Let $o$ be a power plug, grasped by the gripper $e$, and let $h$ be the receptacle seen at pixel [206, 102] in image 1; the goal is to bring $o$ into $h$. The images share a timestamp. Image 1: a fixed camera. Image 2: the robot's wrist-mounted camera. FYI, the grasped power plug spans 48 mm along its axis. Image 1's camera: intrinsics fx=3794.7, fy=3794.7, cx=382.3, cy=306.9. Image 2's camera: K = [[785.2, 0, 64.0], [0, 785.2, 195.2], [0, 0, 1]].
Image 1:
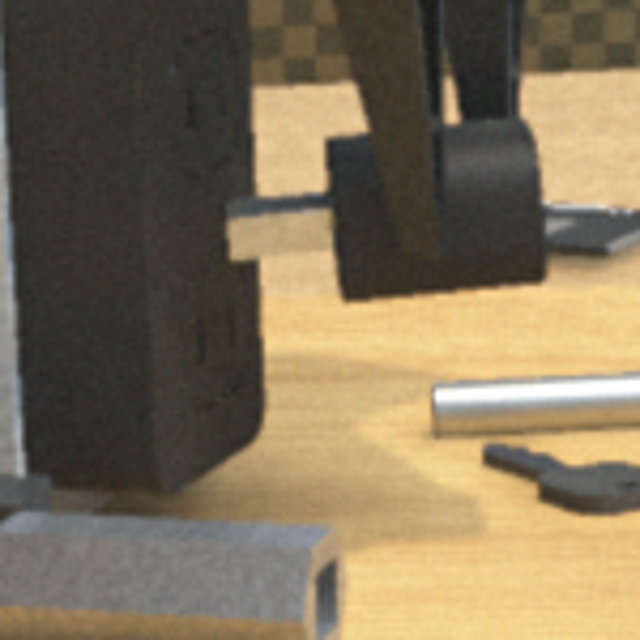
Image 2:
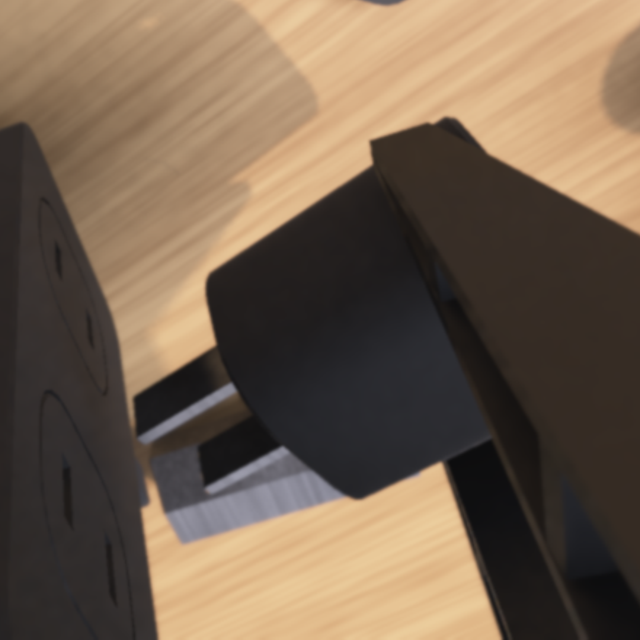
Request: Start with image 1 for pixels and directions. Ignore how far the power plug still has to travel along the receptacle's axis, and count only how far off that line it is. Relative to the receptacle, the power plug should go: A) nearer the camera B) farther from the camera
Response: B
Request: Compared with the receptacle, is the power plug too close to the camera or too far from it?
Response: Too close
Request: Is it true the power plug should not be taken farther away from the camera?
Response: No
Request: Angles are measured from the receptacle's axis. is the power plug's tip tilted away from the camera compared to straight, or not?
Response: no
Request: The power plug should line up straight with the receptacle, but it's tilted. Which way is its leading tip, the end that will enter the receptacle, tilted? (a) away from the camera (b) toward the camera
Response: b
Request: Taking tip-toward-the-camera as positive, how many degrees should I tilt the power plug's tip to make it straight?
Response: -22 degrees
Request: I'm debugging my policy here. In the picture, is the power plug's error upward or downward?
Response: Downward
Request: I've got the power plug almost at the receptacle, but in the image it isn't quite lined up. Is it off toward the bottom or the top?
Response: bottom
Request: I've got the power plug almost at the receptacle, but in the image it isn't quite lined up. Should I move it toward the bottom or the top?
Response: top
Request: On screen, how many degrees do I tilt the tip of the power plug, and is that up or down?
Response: 7°, up
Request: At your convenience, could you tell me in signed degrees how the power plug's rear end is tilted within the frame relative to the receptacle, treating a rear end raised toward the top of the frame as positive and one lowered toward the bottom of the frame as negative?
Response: +7°
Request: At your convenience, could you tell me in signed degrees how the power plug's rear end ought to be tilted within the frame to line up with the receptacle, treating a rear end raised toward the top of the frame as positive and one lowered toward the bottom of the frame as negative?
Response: -7°
